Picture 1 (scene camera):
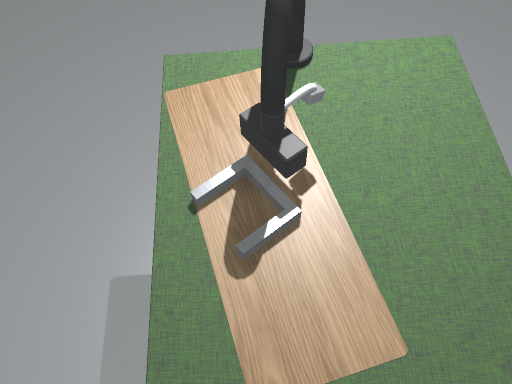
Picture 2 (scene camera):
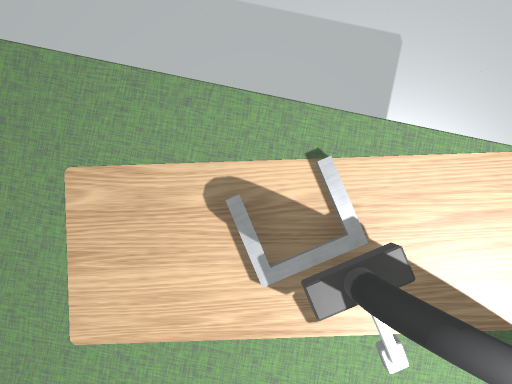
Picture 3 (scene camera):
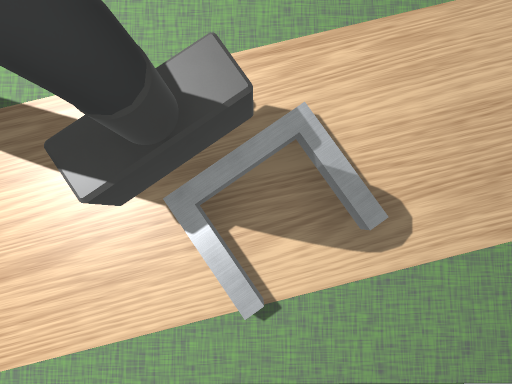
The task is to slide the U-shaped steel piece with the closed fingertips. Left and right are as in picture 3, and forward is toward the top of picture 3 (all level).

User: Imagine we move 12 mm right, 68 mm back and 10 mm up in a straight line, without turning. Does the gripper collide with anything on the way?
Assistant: Yes.
